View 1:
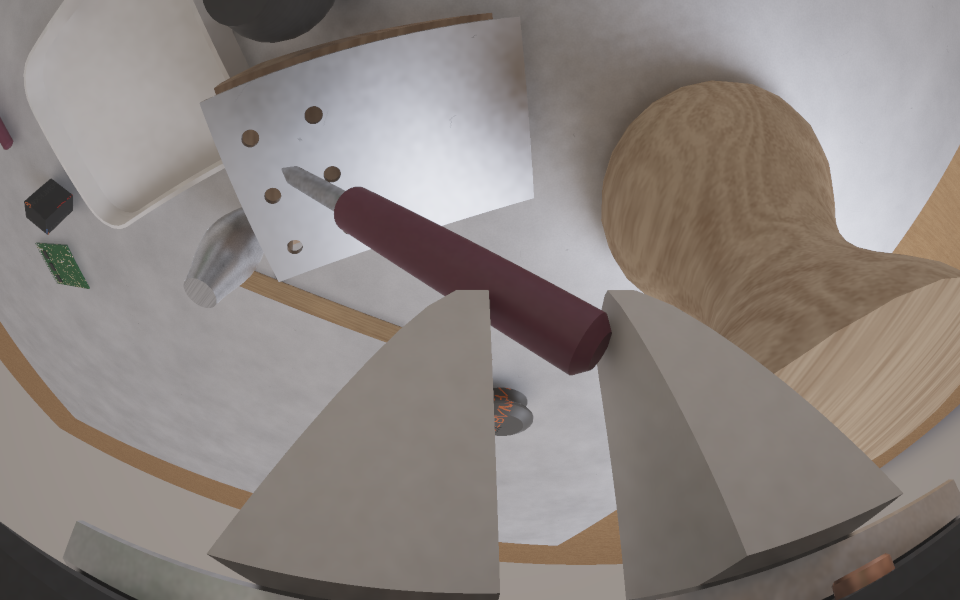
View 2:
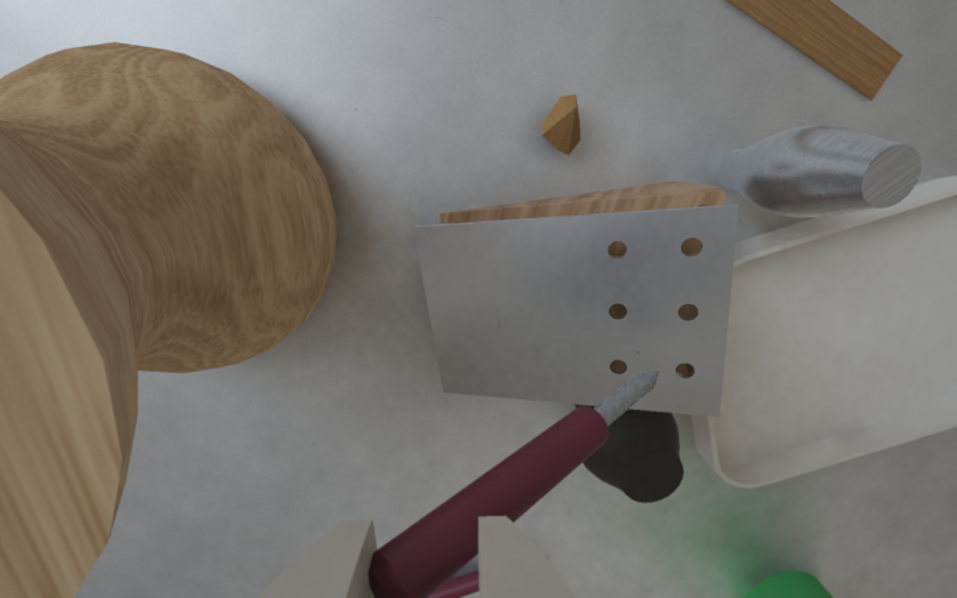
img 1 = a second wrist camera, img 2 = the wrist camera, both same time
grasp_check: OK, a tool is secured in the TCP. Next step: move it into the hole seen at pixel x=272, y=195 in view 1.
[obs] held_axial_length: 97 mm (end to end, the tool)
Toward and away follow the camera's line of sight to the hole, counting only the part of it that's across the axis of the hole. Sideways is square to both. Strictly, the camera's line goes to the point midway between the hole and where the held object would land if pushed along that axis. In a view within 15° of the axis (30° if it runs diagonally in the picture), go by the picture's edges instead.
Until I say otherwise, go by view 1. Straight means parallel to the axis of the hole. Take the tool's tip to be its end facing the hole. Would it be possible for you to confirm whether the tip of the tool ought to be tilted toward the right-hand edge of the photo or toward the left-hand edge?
It ought to be tilted toward the right-hand edge.
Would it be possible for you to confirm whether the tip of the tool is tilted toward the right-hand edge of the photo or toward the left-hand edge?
It is tilted toward the left-hand edge.
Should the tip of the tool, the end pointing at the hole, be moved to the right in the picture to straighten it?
Yes
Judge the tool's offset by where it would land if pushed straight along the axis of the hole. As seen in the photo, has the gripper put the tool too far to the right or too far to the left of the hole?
It has put it too far to the right.
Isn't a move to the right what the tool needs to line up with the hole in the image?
No
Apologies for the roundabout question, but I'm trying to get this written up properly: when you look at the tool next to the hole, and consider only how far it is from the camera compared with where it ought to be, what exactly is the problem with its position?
It's too close to the camera
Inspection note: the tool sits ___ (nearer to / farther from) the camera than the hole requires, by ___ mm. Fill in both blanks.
Nearer to, 15.6 mm
